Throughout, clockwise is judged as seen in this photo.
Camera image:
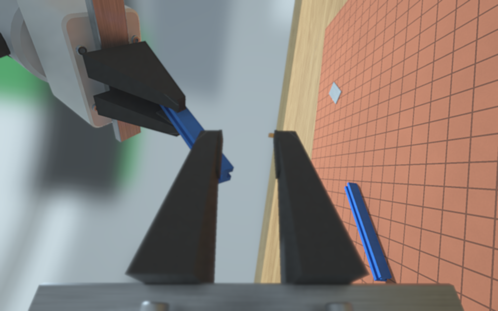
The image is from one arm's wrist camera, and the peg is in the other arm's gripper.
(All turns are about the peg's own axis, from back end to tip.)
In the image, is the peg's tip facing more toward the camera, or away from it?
toward
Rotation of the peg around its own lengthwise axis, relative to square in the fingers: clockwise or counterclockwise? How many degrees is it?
clockwise, 4°
